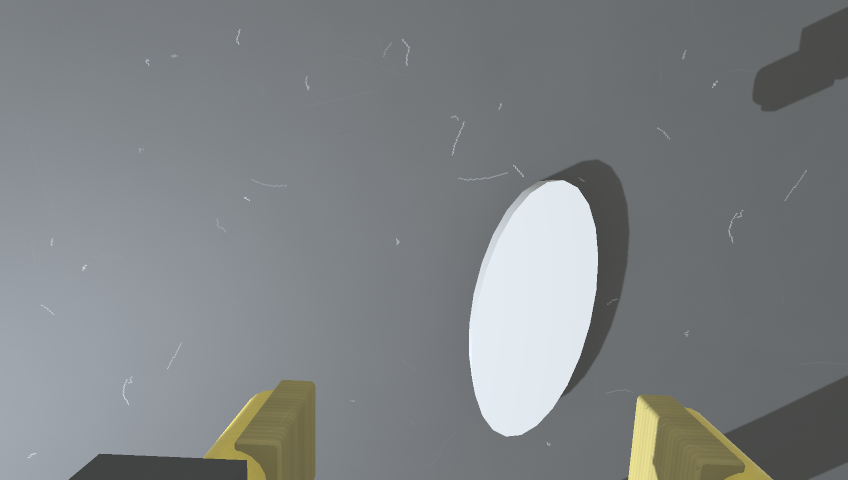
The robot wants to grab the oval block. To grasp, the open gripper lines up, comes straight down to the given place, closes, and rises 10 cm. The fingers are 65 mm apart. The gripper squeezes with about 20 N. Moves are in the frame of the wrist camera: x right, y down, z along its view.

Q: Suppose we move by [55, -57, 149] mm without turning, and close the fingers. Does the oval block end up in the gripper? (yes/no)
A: yes
